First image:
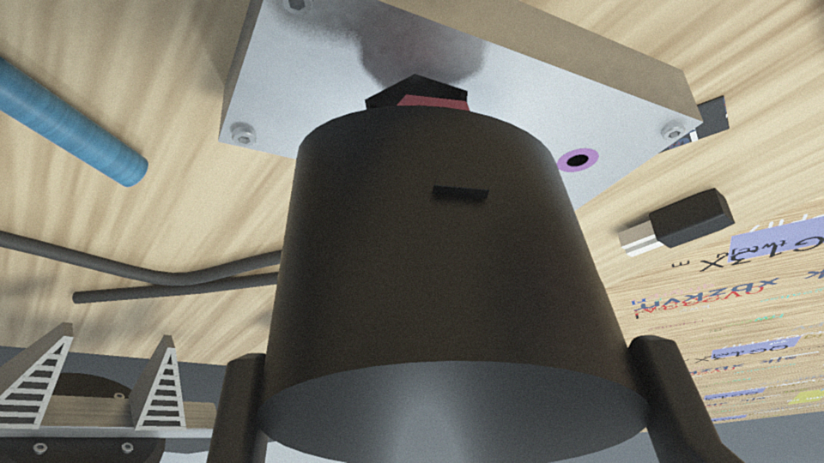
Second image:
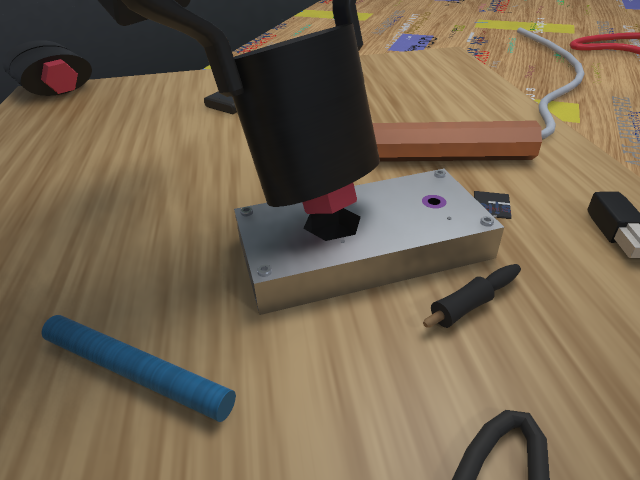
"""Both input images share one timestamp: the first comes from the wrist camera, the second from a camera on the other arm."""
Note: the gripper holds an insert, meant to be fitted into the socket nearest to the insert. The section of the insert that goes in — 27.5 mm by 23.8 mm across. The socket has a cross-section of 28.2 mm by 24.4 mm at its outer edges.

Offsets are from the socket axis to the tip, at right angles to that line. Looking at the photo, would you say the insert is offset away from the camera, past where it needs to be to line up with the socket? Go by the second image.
Yes

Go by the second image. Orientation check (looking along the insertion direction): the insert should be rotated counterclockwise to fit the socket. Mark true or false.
False

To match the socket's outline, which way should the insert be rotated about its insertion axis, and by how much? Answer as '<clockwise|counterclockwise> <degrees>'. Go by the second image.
clockwise 17.1

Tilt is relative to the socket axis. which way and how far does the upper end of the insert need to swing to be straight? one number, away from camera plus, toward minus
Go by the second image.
-11.9°

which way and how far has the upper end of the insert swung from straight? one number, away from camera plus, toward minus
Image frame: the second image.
+11.9°

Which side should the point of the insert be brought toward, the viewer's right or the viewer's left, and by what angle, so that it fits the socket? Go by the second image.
The viewer's left, 12.1°
